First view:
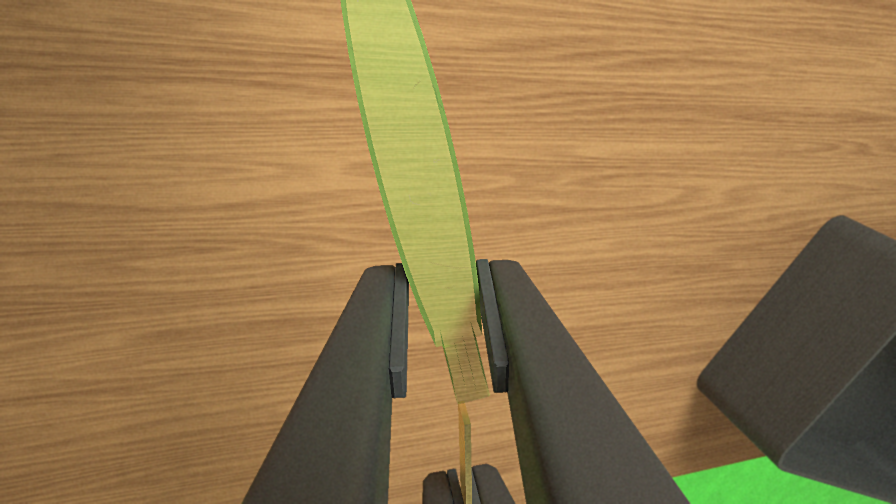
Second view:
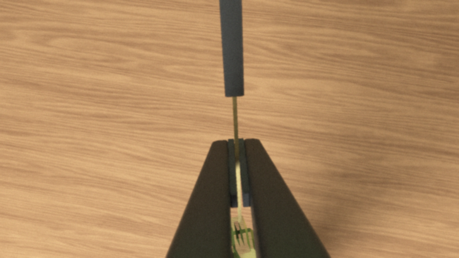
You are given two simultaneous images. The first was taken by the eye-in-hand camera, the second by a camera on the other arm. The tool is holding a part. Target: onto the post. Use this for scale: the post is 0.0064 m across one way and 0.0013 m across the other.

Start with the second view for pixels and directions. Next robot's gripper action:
Swing the part's tail end 9 degrees left and 19 degrees toward the camera, pivoting on its leading end. Turn it 4 degrees counterclockwise, as seen from its tail end. Shift the part 1.1 mm right and 1.0 mm away from the camera. Then push it straight on.

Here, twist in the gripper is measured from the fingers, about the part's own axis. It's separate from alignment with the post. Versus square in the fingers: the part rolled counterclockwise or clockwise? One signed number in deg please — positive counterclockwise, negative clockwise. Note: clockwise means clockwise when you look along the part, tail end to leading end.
2
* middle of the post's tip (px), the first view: (464, 412)
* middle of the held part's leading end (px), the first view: (470, 388)
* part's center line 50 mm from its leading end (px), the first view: (404, 121)
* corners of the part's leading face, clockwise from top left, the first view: (452, 380), (482, 372), (490, 397), (457, 405)
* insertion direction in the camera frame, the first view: [0.03, 0.88, 0.47]
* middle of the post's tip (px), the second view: (239, 215)
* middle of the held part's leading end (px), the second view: (237, 229)
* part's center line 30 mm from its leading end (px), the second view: (248, 254)
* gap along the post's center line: 6.7 mm
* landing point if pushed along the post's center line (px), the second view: (236, 217)
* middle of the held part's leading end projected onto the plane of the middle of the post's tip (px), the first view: (471, 415)
